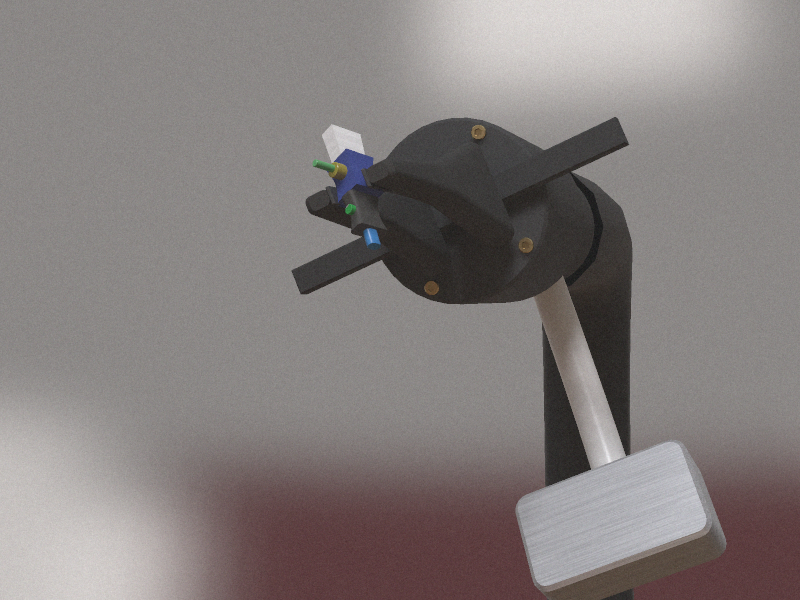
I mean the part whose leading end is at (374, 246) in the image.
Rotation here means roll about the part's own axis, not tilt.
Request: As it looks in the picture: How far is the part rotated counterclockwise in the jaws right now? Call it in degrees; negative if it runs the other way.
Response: 23
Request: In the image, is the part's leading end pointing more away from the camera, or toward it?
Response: Toward
